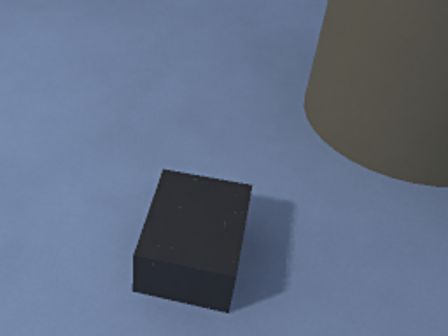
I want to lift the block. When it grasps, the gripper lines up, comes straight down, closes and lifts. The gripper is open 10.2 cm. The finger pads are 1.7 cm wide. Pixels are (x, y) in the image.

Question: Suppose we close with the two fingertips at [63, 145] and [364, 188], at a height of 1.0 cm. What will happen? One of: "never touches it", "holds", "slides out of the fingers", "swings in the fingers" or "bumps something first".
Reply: never touches it
